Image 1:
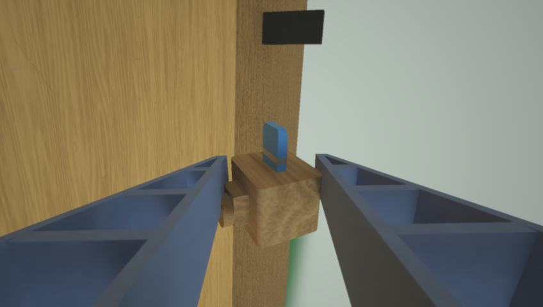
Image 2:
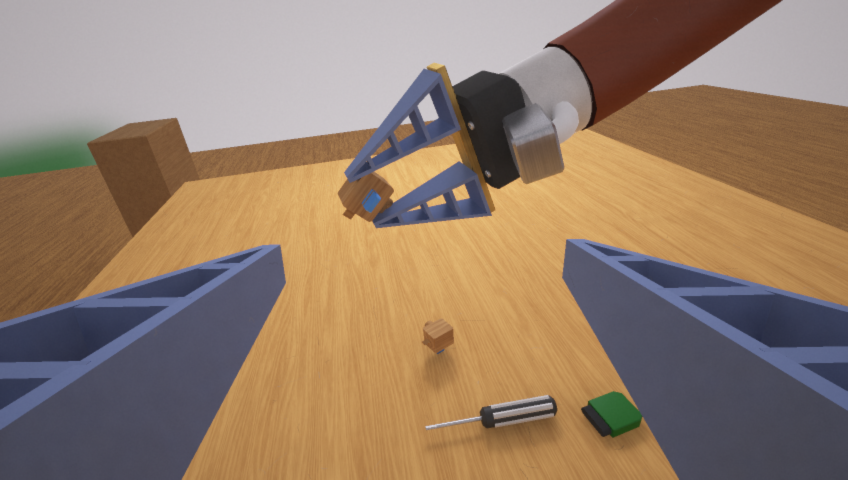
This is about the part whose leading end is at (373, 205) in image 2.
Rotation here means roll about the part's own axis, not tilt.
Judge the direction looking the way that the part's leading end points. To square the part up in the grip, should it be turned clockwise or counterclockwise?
Counterclockwise
